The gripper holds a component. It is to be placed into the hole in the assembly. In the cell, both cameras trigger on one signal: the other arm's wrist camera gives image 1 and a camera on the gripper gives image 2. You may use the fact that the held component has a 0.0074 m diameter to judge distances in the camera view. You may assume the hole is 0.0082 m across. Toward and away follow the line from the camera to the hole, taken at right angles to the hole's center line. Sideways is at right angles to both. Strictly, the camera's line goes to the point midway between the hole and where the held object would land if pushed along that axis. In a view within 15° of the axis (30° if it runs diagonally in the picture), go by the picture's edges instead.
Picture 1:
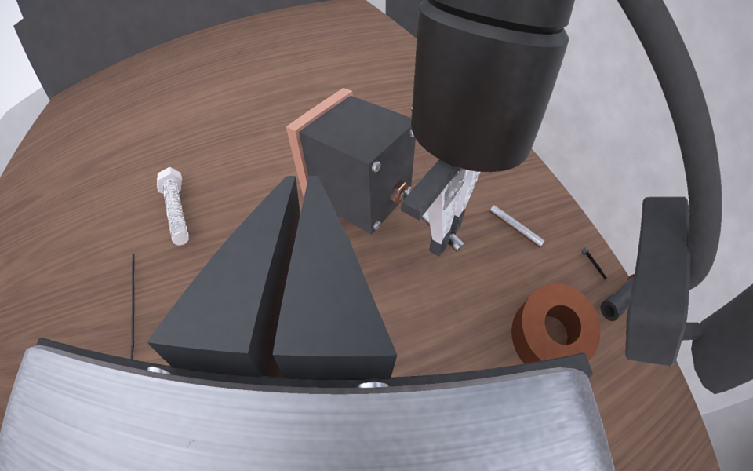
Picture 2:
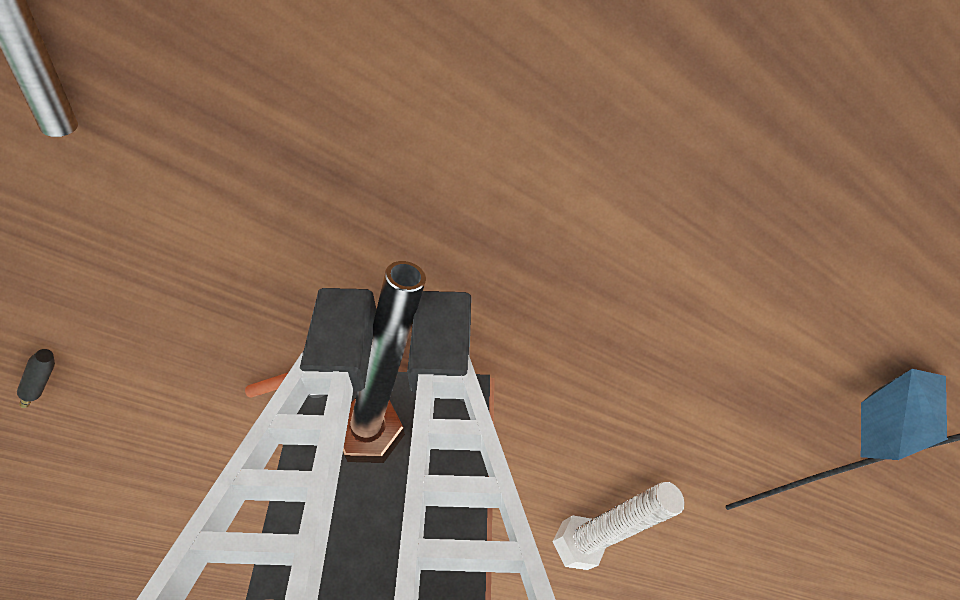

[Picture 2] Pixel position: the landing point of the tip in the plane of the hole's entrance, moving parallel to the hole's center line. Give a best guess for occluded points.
(366, 426)
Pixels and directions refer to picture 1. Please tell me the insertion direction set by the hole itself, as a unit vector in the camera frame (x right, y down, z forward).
[-0.81, -0.47, 0.35]
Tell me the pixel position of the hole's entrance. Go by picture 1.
(401, 193)
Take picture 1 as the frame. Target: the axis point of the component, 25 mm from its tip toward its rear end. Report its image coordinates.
(429, 218)
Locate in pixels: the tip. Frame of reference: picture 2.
(365, 423)
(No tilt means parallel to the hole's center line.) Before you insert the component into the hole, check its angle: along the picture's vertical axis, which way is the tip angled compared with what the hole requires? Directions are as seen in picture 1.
Up
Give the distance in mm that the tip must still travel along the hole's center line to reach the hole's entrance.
1.3 mm
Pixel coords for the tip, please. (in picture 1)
(403, 194)
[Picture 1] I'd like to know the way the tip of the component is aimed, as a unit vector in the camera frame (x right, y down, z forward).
[-0.64, -0.67, 0.39]
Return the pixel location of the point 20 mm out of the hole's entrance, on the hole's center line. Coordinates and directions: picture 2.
(355, 384)
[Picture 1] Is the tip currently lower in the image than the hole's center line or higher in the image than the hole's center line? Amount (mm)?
Higher, 0.2 mm
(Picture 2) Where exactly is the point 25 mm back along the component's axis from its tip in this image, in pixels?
(381, 365)
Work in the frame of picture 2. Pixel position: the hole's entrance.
(367, 425)
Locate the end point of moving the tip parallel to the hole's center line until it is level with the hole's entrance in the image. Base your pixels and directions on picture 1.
(402, 193)
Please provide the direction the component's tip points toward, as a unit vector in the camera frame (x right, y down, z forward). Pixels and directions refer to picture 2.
[-0.27, 0.64, 0.72]
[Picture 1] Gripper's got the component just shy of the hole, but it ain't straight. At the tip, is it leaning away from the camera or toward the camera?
Away
